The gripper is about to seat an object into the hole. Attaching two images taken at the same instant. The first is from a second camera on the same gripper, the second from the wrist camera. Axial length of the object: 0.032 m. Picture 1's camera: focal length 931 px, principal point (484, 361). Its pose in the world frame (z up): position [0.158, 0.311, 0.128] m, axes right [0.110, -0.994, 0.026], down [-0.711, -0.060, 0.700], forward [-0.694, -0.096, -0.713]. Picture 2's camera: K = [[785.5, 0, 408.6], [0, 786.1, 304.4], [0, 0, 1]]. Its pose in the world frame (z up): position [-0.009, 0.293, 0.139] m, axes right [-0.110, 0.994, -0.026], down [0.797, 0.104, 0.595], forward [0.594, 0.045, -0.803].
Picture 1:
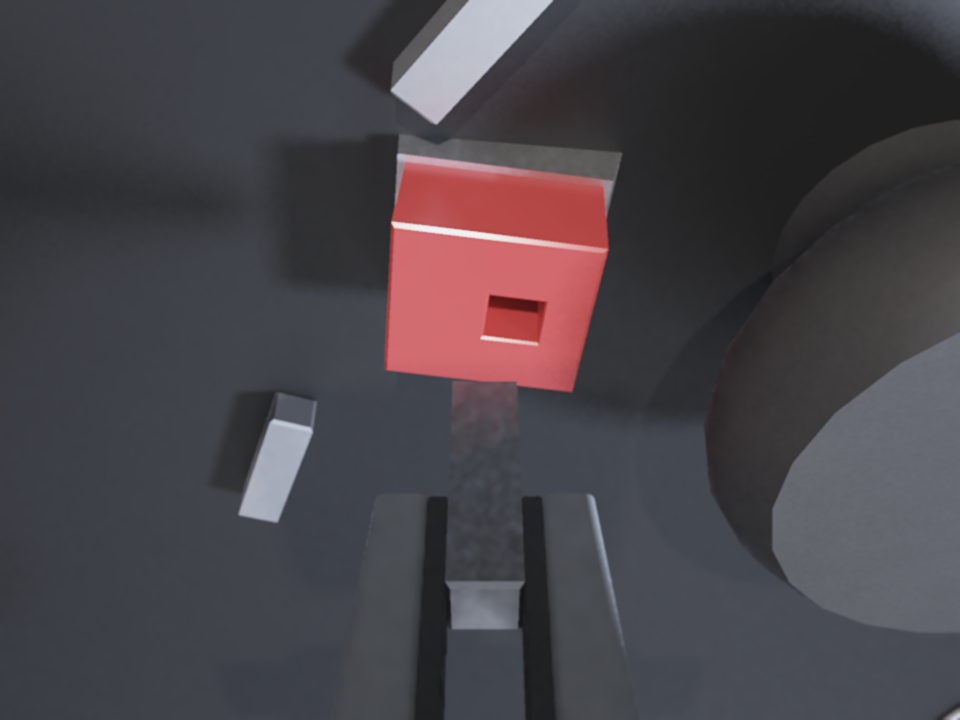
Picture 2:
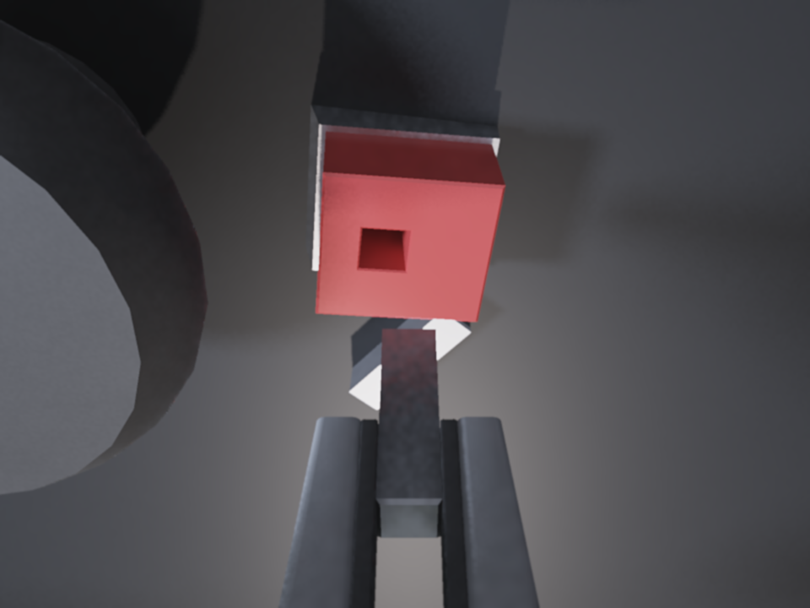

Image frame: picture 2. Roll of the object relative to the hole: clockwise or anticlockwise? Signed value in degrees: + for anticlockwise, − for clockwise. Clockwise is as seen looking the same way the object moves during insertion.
6

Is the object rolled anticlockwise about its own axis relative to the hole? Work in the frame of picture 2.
Yes

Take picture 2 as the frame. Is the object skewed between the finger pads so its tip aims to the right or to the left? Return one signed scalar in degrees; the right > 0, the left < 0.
0

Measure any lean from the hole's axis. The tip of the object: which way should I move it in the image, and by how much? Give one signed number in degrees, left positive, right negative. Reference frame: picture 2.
3°

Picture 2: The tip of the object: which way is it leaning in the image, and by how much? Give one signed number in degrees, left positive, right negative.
-3°

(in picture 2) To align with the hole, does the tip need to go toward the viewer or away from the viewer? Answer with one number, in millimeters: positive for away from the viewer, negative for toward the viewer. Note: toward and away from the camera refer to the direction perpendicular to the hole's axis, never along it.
-4

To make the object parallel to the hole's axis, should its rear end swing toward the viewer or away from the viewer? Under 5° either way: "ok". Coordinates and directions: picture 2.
ok

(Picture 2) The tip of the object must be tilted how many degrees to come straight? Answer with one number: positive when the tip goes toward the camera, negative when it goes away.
-3°

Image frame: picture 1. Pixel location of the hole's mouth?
(513, 320)

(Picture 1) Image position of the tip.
(484, 401)

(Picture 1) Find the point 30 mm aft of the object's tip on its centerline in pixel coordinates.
(484, 592)

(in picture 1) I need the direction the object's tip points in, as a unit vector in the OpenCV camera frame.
[0.00, -0.65, 0.76]

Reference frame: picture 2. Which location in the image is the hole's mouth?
(384, 250)

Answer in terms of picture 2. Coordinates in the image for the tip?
(409, 346)

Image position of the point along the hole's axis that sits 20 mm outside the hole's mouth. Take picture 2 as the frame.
(388, 321)

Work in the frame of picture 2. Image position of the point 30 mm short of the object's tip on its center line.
(409, 507)

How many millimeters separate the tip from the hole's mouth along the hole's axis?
21 mm

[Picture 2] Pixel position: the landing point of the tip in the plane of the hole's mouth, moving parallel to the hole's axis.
(402, 269)

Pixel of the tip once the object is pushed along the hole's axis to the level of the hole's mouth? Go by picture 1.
(492, 298)

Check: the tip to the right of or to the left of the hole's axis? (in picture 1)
Left

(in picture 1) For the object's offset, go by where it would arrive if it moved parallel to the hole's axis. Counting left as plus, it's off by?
3 mm
